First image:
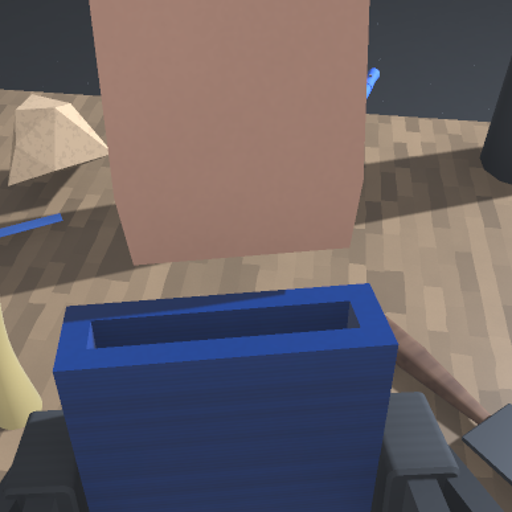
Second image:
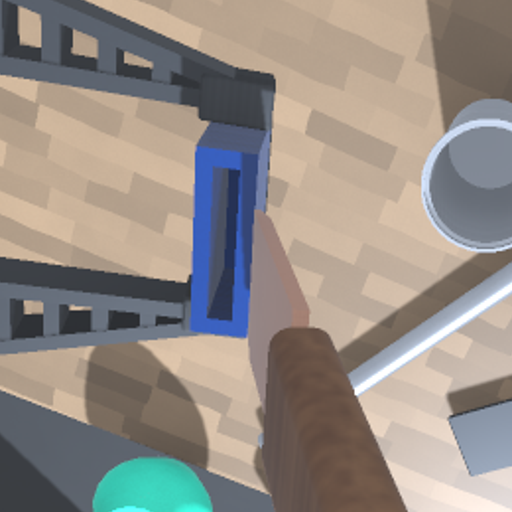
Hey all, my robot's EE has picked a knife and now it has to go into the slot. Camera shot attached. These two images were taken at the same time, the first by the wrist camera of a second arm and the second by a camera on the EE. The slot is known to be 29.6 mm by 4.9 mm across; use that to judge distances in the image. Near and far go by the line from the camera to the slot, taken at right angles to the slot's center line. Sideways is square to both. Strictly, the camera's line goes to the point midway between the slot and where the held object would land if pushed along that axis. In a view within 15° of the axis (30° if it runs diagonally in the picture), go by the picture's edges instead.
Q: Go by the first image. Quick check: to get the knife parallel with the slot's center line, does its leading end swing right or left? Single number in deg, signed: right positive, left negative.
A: -1.0
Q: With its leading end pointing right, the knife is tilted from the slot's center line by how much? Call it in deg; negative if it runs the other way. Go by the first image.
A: +1.0
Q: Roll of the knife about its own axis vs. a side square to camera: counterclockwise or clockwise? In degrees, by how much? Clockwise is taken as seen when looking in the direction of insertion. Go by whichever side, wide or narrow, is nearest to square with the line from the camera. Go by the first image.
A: 5.4 degrees counterclockwise
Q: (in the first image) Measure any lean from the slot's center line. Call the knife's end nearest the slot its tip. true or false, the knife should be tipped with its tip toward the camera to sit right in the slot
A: false
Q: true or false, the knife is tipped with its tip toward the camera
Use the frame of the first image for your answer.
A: true
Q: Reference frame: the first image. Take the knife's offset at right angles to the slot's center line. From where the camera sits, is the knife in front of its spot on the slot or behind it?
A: behind
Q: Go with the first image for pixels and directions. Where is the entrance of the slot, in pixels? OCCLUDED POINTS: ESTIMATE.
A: [222, 324]
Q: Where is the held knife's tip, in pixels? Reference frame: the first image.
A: [241, 254]
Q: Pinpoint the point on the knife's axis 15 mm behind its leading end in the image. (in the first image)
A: [235, 121]
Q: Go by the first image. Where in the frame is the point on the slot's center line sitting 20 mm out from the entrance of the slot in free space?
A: [214, 154]
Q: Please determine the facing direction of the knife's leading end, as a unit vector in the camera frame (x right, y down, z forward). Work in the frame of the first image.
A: [0.06, 0.92, 0.39]
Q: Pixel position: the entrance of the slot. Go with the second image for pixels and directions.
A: [222, 247]
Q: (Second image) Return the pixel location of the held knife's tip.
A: [254, 275]
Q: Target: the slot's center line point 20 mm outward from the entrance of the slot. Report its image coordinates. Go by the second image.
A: [208, 286]
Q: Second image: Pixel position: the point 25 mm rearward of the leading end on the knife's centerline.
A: [273, 332]
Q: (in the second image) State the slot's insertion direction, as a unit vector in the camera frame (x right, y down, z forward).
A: [-0.04, -0.52, 0.85]
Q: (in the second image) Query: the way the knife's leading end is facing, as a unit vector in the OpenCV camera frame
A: [-0.26, -0.53, 0.81]
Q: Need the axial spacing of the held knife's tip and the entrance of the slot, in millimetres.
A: 5
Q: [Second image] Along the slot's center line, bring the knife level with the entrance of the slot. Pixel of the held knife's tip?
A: [256, 266]
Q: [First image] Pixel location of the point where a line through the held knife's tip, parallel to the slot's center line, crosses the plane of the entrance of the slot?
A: [242, 288]
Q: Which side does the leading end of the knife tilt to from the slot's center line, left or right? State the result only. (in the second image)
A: Left
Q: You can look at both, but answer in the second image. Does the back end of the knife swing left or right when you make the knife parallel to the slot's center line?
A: Left
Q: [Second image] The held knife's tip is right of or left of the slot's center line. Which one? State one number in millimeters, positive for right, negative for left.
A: +7
